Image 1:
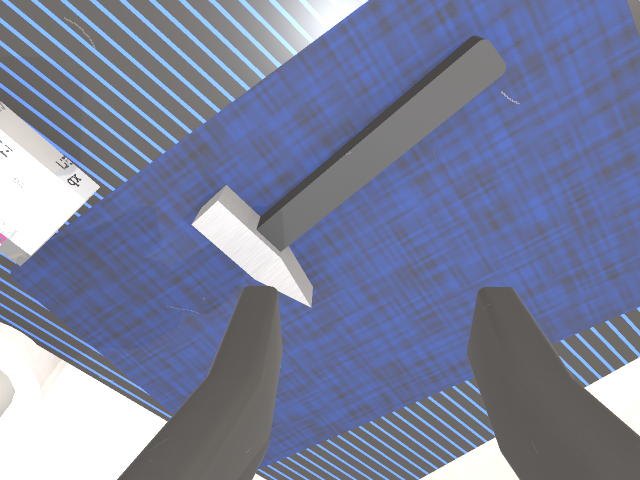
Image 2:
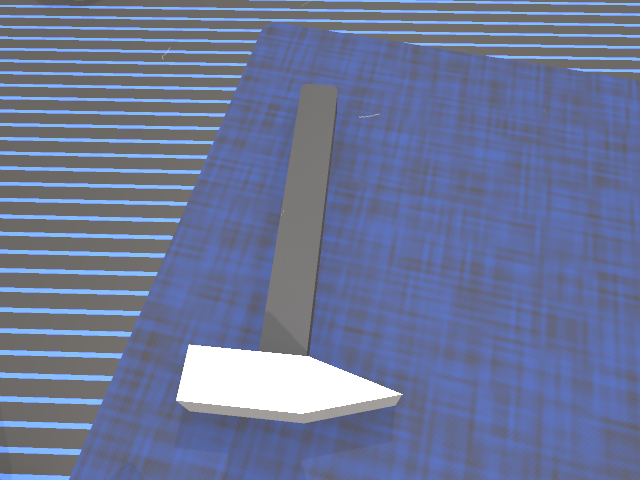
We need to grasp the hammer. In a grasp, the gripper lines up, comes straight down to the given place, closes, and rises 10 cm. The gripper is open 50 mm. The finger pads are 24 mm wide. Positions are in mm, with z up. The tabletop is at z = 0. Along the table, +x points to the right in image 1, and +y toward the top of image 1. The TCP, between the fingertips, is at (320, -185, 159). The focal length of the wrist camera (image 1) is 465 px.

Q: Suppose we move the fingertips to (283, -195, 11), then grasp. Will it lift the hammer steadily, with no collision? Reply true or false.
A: false

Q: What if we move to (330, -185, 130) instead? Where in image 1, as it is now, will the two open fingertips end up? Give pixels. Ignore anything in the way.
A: (322, 265) and (481, 265)

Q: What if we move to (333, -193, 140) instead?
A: (329, 303) and (495, 304)

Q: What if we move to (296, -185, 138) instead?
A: (208, 277) and (372, 277)

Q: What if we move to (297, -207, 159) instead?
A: (205, 379) and (379, 381)

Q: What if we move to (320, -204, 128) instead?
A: (292, 306) and (440, 307)

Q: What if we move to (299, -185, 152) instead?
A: (207, 307) and (388, 308)

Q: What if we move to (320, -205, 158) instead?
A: (283, 375) and (459, 377)

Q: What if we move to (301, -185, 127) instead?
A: (231, 259) and (386, 259)
